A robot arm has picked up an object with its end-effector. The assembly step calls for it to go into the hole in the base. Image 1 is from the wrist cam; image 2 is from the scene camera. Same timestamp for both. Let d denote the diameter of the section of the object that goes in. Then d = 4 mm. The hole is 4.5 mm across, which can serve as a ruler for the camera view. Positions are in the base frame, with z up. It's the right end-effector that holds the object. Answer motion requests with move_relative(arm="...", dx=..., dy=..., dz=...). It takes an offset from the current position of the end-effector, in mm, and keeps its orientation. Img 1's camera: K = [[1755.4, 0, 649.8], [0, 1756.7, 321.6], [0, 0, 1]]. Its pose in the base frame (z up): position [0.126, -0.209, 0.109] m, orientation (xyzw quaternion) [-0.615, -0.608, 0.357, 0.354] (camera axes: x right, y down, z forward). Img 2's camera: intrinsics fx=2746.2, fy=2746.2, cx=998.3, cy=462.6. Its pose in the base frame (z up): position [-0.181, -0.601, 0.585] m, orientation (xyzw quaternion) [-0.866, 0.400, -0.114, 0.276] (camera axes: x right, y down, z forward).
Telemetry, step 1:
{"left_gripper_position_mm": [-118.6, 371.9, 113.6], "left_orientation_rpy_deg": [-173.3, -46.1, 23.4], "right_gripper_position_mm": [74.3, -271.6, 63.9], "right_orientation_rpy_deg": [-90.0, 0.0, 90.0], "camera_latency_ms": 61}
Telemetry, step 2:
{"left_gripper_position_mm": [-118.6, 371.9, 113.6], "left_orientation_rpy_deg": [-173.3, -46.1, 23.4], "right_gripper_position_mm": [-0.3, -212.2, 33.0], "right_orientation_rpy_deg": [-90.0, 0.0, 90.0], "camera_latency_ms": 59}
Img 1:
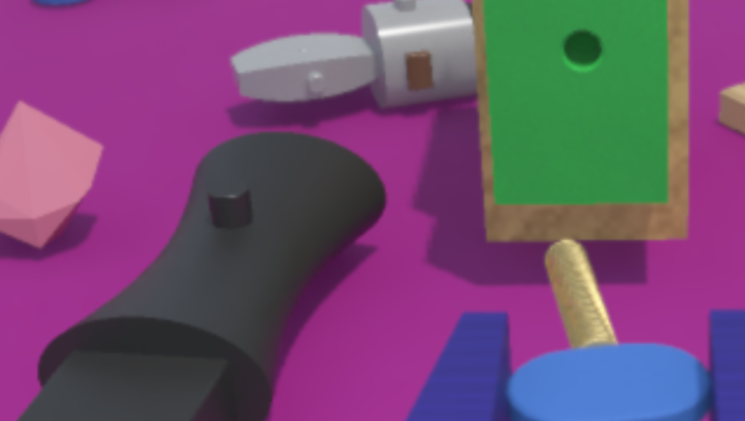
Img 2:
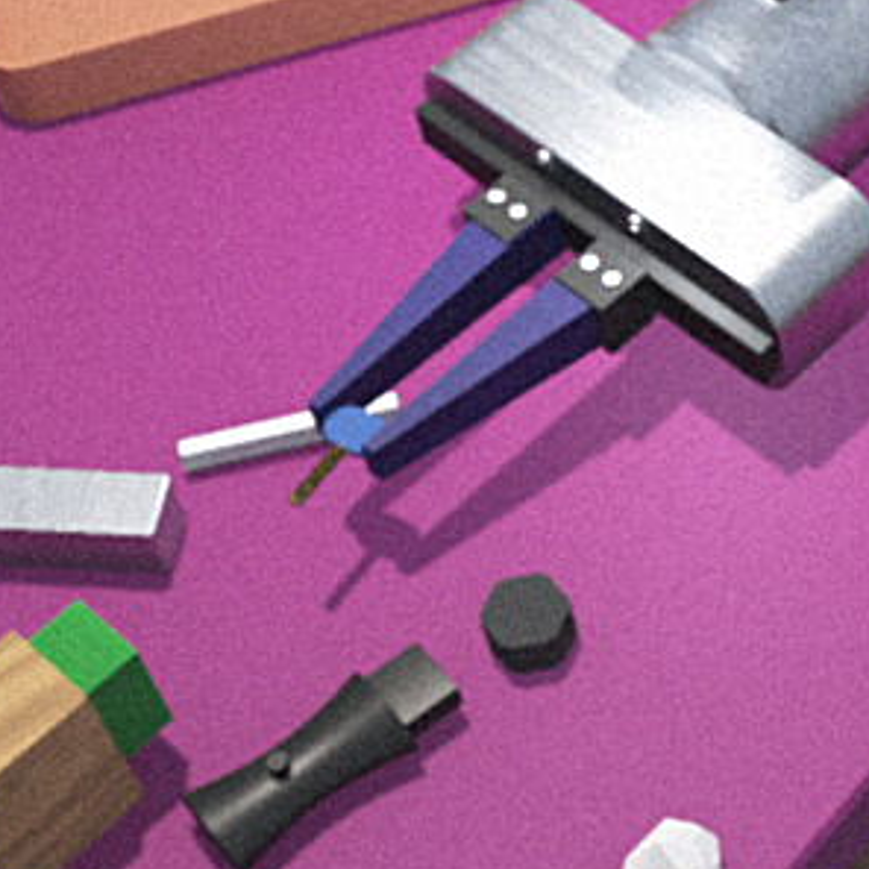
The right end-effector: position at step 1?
[74.3, -271.6, 63.9]
